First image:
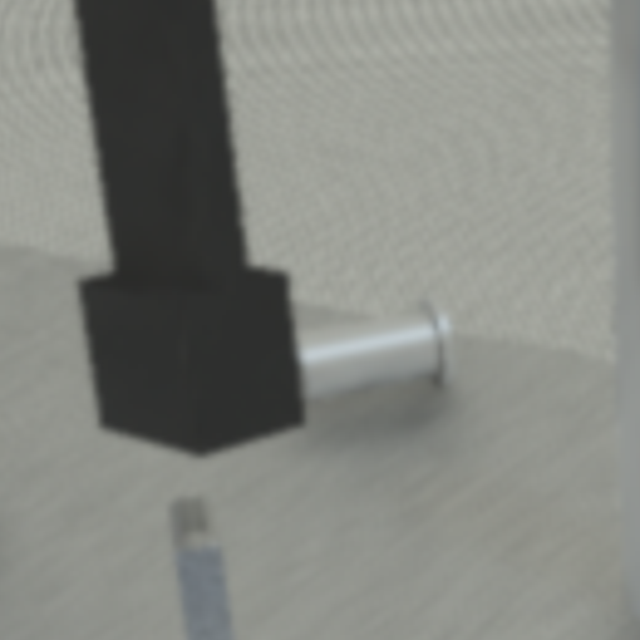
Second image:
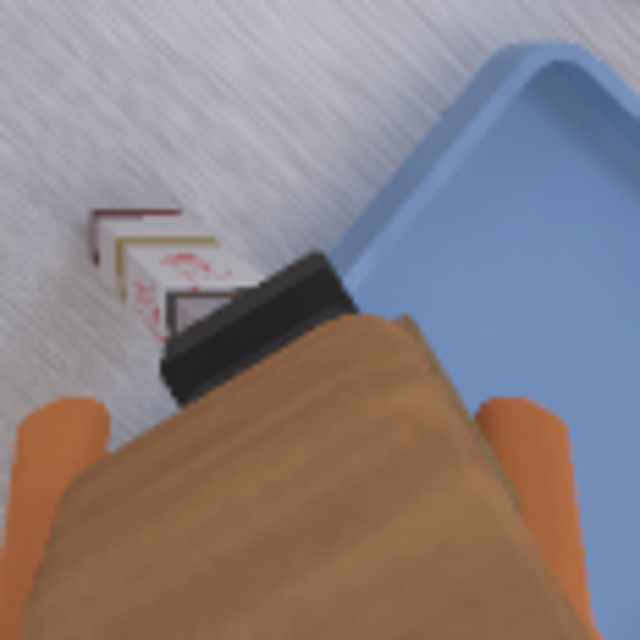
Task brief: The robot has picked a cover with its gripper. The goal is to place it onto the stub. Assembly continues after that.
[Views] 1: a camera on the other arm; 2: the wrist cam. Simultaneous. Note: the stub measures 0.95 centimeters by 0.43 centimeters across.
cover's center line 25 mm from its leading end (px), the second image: (282, 402)
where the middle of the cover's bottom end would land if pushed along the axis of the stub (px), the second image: (258, 335)
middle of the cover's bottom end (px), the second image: (273, 349)
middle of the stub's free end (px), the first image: (192, 514)
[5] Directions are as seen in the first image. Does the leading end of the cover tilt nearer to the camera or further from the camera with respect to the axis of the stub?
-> nearer
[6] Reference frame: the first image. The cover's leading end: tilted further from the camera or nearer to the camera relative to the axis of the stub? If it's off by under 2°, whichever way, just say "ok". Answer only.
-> nearer
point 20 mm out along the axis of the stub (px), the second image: (299, 393)
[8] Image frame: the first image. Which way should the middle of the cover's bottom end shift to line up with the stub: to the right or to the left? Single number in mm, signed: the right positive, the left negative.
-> -1.9
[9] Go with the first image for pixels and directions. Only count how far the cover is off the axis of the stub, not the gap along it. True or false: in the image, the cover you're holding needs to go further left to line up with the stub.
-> True
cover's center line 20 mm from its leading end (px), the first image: (169, 196)
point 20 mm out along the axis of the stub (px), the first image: (162, 301)
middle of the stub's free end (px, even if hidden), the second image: (258, 354)
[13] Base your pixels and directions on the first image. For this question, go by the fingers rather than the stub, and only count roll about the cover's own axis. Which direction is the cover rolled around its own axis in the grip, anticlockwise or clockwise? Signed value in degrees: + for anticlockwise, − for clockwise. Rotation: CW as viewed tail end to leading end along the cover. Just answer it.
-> 31
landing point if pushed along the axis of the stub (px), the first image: (213, 511)
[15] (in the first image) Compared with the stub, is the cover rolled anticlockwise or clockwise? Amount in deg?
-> anticlockwise, 31°
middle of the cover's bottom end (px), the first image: (202, 427)
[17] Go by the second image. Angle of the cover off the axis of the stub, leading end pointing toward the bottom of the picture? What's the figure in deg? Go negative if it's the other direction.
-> 0
